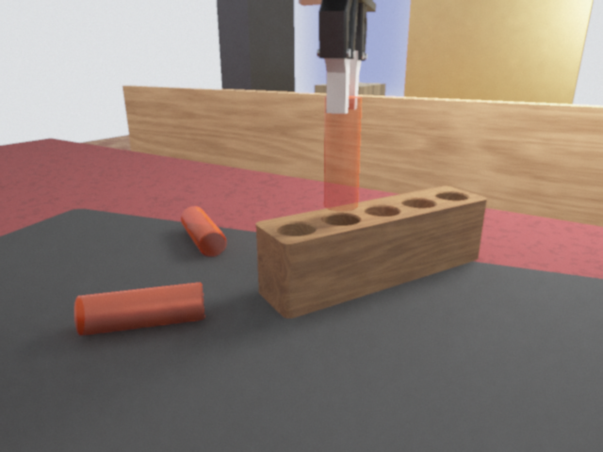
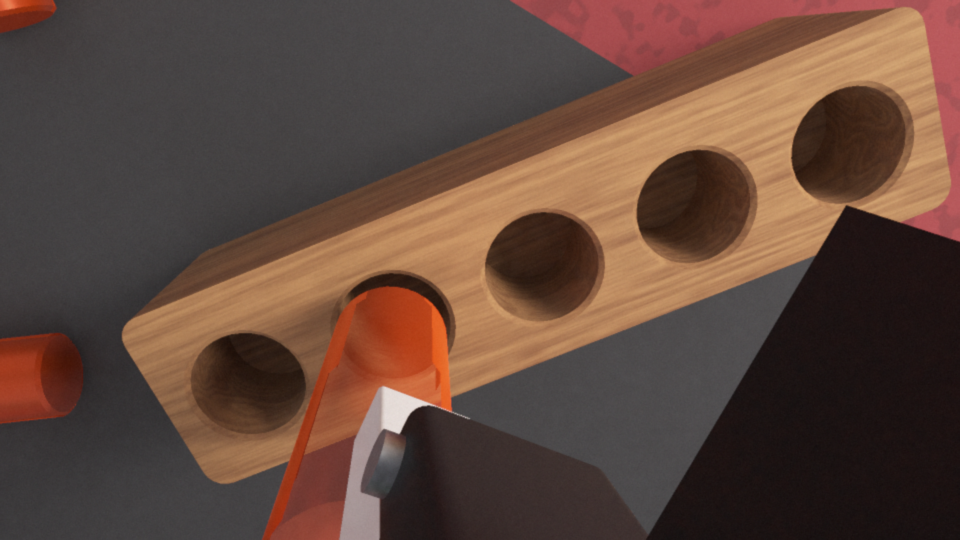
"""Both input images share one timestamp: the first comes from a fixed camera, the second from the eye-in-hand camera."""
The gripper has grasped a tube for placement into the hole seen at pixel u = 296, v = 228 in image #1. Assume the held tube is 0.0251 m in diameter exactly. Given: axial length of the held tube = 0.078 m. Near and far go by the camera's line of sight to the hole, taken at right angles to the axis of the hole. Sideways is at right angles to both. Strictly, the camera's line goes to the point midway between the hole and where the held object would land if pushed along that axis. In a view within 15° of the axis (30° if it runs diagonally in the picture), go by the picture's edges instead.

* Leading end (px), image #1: (340, 206)
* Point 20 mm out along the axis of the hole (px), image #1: (295, 201)
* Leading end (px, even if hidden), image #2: (391, 337)
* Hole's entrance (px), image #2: (247, 387)
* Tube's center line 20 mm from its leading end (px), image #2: (385, 376)
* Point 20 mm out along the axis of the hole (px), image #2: (224, 430)
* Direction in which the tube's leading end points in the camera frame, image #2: [-0.07, -0.29, 0.95]
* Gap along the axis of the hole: 9 mm
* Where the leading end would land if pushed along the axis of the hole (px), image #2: (392, 322)
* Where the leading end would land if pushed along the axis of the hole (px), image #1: (340, 218)
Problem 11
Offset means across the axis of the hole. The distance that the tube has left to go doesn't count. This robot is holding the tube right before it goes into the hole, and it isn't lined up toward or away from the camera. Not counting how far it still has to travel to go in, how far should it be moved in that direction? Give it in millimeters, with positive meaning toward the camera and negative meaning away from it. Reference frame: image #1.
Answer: +22 mm
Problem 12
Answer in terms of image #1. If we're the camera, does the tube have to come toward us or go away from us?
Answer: toward us
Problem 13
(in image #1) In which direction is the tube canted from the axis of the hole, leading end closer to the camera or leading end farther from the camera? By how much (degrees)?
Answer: Closer, 0.8°
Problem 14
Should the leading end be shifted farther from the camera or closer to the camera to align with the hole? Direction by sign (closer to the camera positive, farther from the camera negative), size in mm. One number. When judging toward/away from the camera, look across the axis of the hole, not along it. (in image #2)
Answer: -27
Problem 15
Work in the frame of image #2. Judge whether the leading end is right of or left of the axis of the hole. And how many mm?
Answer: Right, 28 mm
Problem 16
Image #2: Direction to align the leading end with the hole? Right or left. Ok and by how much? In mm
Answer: Left, 28 mm
